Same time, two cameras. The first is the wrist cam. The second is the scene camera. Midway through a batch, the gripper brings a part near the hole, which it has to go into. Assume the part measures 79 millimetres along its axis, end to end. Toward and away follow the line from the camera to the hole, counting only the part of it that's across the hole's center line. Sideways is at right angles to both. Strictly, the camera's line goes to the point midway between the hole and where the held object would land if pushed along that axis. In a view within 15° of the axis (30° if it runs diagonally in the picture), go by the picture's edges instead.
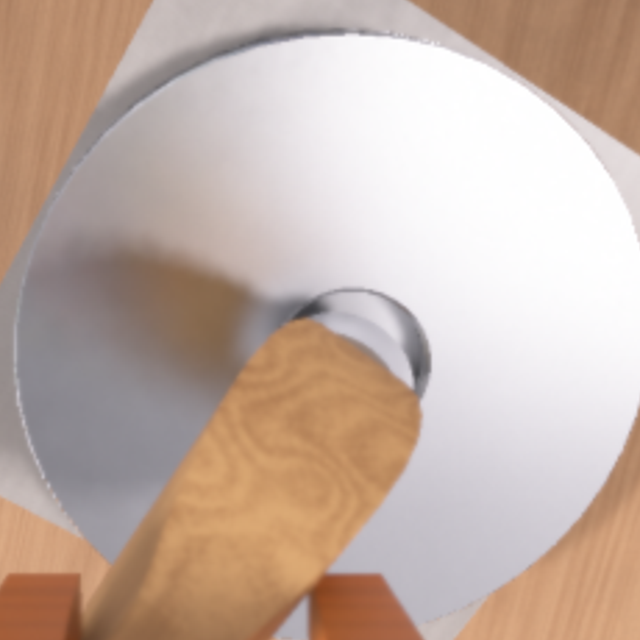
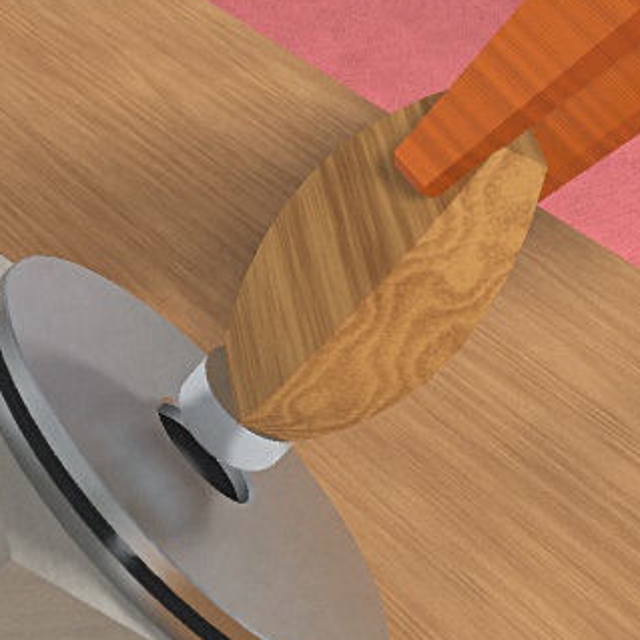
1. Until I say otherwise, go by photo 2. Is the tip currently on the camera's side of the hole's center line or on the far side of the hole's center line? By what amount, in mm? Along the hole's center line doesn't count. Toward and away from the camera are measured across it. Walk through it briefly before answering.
Photo 2: tip at [227, 423], hole at [206, 450]
Photo 1: tip at [340, 381], hole at [348, 368]
Let g be the gap along the axis, d the offset away from photo 2's camera, and s the offset downward in photo 2
s ≈ -1.1 mm
In photo 2 it looks 6.2 mm out along the axis: 0.95 g + 0.31 d = 6.2
In photo 1 it looks -1.7 mm across the axis (right is positive): 1.0 d - 0.05 s = -1.7
Solving: g = 7.1 mm, d = -1.8 mm
Answer: Camera's side, 1.8 mm

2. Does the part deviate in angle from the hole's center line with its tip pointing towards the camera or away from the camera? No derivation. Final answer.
Away

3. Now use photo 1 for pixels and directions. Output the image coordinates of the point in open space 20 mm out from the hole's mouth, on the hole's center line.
[365, 414]

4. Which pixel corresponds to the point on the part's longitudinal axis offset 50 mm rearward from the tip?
[238, 535]

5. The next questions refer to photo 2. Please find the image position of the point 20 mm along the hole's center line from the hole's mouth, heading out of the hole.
[284, 381]

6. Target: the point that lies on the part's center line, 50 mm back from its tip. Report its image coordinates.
[393, 246]

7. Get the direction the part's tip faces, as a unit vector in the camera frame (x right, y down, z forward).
[-0.44, 0.66, 0.61]

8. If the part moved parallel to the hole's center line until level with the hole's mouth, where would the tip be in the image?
[200, 447]

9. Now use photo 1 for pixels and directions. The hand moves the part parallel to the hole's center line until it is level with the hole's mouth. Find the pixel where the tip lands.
[335, 365]
